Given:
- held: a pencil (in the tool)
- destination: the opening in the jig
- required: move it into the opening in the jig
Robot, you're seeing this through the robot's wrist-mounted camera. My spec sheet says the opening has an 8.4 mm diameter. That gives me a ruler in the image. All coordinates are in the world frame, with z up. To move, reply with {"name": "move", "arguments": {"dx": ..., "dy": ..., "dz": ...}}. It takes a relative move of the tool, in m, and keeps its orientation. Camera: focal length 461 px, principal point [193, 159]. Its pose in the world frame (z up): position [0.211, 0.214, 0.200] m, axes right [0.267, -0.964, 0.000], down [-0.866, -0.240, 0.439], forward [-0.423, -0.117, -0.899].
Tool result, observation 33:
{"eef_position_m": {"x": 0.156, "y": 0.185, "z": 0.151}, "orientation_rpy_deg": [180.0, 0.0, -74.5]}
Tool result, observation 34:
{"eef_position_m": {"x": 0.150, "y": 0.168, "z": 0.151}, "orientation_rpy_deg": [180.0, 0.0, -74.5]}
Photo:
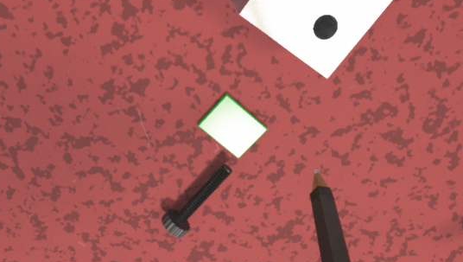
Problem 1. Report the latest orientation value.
[180.0, 0.0, -74.5]

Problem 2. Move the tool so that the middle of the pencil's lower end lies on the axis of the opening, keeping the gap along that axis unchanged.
{"name": "move", "arguments": {"dx": 0.042, "dy": 0.009, "dz": 0.000}}

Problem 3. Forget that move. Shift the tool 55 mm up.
{"name": "move", "arguments": {"dx": 0.000, "dy": 0.000, "dz": 0.055}}

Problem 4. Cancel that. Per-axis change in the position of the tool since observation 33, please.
{"x": -0.006, "y": -0.017, "z": 0.000}
